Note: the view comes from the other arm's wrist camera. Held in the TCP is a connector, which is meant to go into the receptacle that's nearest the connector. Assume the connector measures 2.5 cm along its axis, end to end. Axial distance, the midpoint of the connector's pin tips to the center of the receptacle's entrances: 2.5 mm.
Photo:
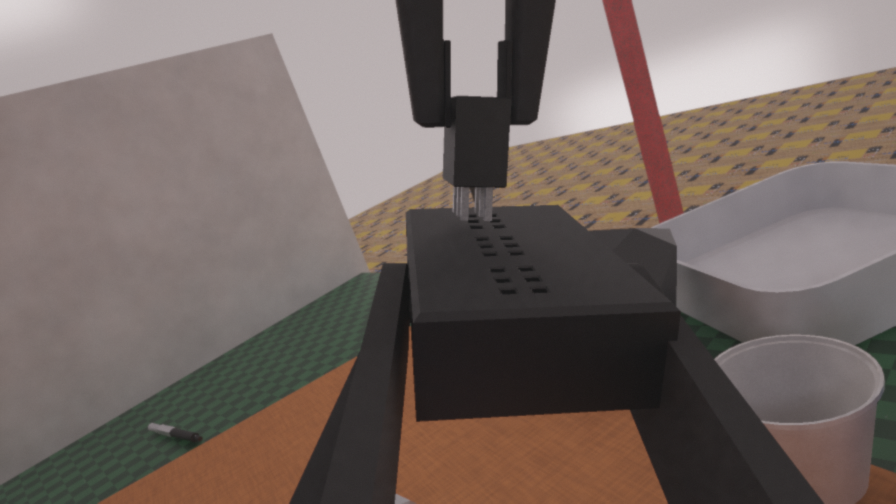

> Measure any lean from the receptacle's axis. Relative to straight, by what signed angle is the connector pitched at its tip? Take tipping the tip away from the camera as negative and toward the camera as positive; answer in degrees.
+5°

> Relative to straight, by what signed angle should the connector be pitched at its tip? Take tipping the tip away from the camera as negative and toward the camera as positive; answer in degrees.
-5°

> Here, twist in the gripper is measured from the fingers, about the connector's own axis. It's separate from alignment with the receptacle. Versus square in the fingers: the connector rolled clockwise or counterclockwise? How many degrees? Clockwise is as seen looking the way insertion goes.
0°

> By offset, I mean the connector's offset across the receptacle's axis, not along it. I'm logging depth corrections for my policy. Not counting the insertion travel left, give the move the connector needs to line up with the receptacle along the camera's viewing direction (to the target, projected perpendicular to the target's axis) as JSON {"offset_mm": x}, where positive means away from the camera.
{"offset_mm": 5}

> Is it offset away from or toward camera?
Toward

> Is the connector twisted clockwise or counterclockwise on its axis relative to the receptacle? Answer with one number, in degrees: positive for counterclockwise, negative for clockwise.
+3

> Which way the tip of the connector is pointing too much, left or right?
It points too much to the left.
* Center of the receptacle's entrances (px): (484,221)
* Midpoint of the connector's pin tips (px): (471,216)
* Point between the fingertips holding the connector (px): (474,125)
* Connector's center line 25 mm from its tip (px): (476,99)
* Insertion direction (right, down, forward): [0.01, 0.95, 0.30]
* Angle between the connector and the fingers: 6°
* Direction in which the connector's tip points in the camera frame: [-0.03, 0.98, 0.21]
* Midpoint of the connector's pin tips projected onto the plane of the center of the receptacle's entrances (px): (471,227)
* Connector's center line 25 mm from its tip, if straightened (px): (471,99)
